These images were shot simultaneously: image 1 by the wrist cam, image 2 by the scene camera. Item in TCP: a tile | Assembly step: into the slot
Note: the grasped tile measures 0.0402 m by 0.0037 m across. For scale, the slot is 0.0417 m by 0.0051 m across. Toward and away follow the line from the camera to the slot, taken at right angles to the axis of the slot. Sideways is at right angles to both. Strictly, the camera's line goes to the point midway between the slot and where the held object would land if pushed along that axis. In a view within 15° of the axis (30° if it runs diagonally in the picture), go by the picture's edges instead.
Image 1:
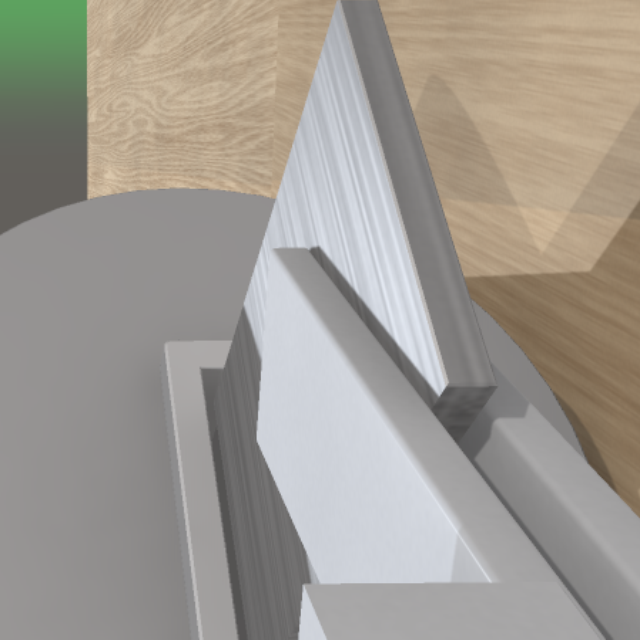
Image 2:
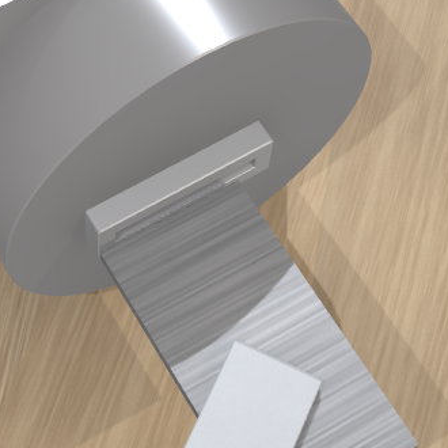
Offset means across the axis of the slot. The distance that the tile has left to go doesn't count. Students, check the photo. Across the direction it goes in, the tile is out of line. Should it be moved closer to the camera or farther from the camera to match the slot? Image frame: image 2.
Farther
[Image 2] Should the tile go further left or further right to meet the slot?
right
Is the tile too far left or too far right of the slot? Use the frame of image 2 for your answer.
left
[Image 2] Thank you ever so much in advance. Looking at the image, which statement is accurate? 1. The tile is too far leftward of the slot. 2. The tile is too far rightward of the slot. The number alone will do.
1
